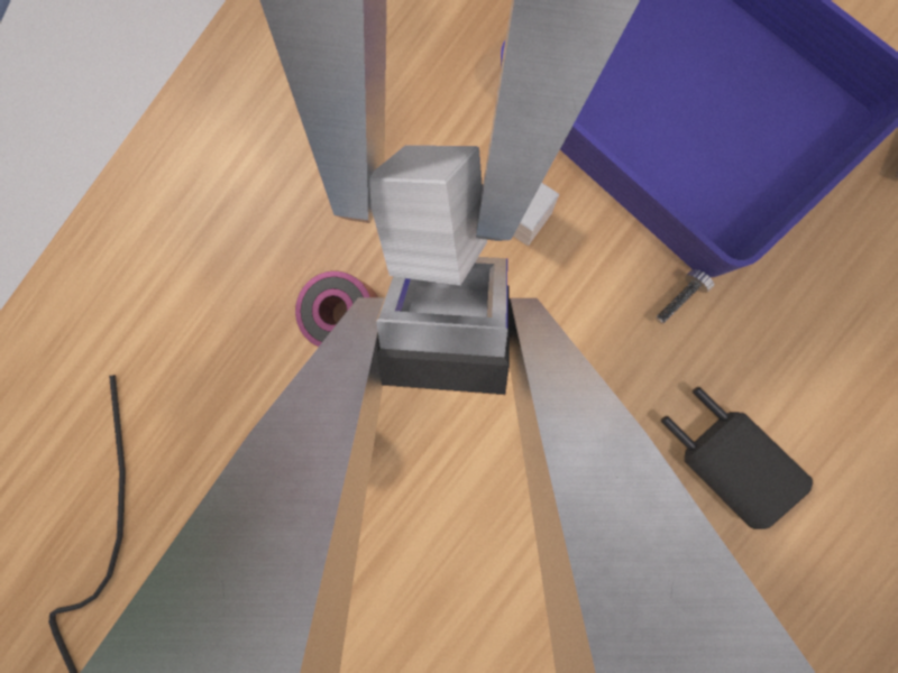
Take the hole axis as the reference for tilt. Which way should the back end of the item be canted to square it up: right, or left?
It should be canted right.
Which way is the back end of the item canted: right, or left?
It's canted left.
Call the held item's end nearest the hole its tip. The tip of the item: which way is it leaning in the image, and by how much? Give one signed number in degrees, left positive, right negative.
-7°
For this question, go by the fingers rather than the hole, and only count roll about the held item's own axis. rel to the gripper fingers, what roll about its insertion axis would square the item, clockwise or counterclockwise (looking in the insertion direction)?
counterclockwise
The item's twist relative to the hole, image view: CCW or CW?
CW
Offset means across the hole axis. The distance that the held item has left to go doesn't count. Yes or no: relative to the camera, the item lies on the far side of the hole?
Yes
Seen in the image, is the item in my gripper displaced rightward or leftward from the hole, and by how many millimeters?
Leftward, 2 mm
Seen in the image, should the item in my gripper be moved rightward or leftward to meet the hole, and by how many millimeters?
Rightward, 2 mm
